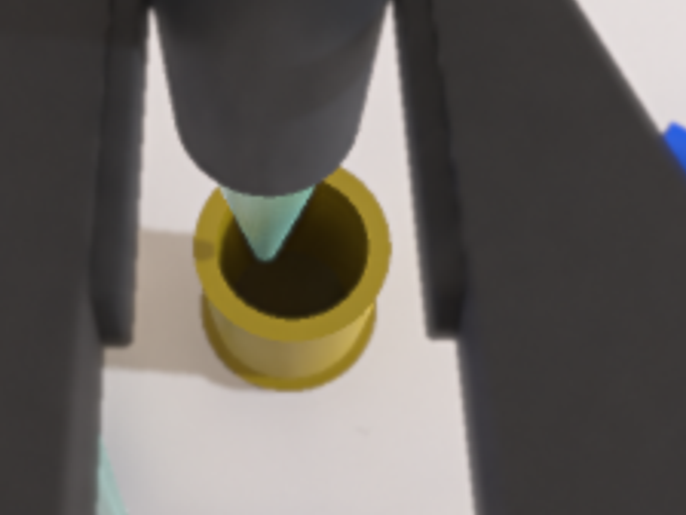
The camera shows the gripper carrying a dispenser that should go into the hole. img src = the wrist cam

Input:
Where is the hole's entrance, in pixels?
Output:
(292, 246)

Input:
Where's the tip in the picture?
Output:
(265, 249)

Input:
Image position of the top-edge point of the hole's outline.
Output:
(292, 174)

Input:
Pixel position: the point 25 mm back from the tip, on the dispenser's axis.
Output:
(265, 199)

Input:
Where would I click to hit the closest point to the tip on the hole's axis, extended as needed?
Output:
(292, 241)

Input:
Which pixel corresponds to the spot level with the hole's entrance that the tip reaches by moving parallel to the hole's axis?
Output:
(265, 254)

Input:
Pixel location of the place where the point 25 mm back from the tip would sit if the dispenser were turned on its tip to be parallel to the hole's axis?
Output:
(262, 206)

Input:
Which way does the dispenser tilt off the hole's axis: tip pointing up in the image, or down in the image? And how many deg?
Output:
2° down

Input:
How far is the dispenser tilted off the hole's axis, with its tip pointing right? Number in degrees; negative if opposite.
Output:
-1

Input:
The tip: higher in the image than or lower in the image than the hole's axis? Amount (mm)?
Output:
1.0 mm lower

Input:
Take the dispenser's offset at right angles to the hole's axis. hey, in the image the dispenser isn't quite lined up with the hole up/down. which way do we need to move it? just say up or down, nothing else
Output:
up
